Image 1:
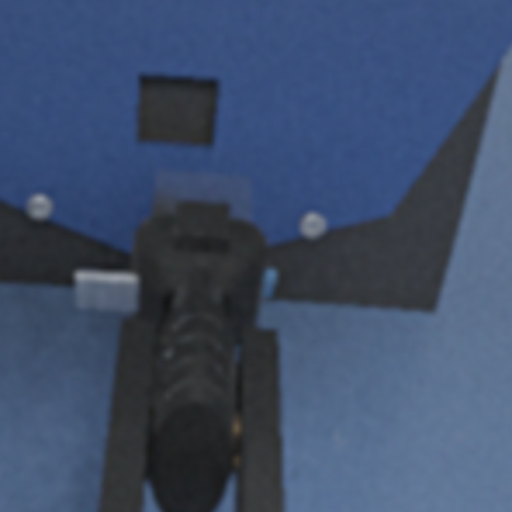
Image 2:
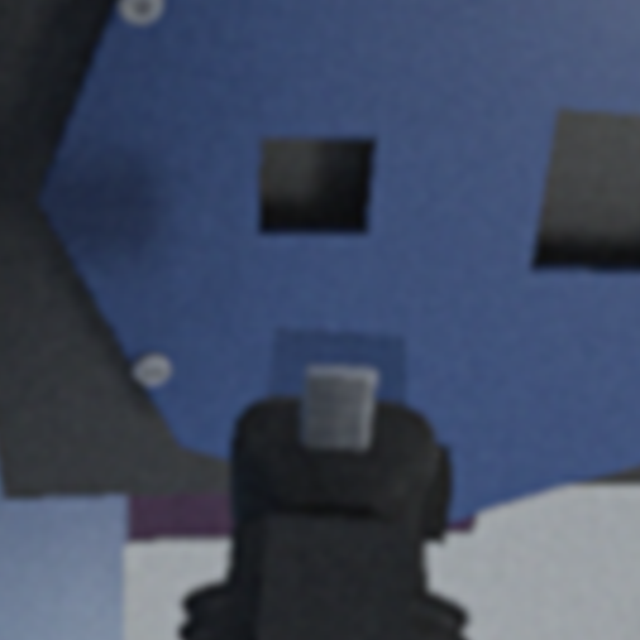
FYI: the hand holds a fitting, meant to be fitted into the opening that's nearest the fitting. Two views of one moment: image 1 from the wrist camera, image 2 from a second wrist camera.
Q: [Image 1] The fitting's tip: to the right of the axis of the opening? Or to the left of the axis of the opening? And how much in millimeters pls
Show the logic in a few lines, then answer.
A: Leading end at (200, 207), opening at (177, 112)
Gap along the axis ≈ 39.5 mm
Pushed straight in, it lands at (204, 114)
Its miss has a component of 27.7 px right
Scale that way ≈ 4.74 px/mm
Offset = 27.7 / 4.74 = 5.8 mm
=> Right, 5.8 mm
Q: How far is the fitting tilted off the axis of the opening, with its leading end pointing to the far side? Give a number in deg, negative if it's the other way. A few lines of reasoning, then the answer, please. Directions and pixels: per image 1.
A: If it were straight, the fitting would be seen about 30° from end-on
It's seen about 37° from end-on
Its rear end leans 37 - 30 = 7° to the far side, so its leading end points to the near side
=> -7
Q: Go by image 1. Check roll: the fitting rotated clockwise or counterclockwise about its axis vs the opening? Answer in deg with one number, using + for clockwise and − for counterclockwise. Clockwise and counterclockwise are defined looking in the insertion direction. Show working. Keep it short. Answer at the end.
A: Across its leading end, its midline runs from (157, 205) to (243, 211)
Matched to the opening, that would run from (157, 205) to (243, 211)
So it's rolled about 0°
=> 0
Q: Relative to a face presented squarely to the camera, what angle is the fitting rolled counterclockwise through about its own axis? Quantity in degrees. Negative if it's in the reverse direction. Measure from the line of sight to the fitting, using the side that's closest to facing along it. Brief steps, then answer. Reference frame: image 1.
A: Across its leading end, its midline runs from (157, 205) to (243, 211)
Square to the camera, that would run from (157, 206) to (244, 209)
So it's rolled about 2° clockwise
=> -2
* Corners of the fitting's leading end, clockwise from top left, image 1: (159, 169), (248, 176), (239, 244), (155, 238)
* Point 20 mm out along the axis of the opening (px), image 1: (172, 155)
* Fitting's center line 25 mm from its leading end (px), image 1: (196, 305)
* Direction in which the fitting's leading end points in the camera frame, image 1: [-0.01, -0.75, 0.66]
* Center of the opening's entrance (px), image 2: (315, 187)
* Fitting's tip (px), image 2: (337, 380)
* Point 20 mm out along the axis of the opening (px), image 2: (326, 258)
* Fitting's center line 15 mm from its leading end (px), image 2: (332, 458)
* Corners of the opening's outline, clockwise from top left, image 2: (259, 136), (377, 137), (368, 236), (257, 236)
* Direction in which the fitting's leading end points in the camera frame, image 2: [0.00, -0.76, 0.66]
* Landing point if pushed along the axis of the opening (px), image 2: (314, 221)
